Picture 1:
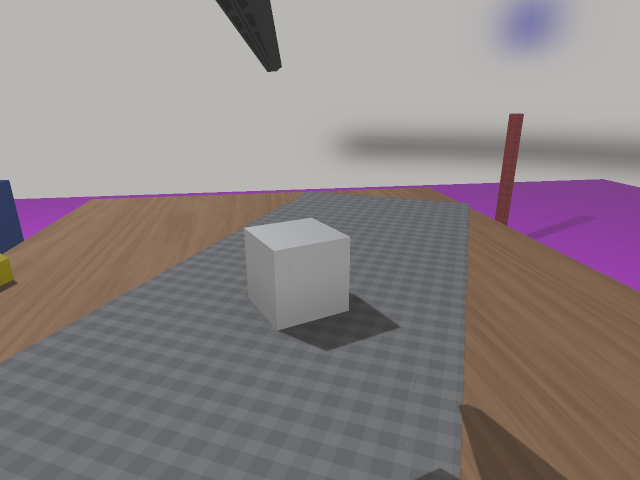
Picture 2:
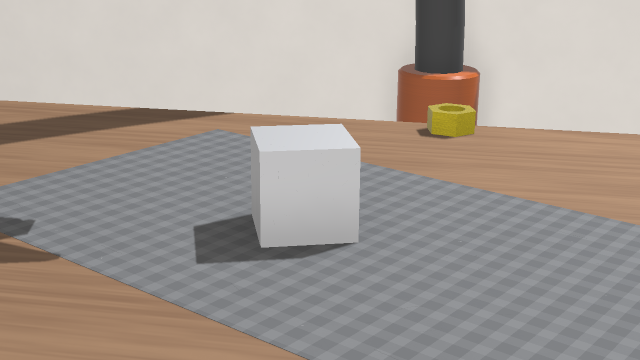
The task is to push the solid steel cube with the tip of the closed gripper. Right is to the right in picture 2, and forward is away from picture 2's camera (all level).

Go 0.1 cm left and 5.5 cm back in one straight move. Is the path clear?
Yes
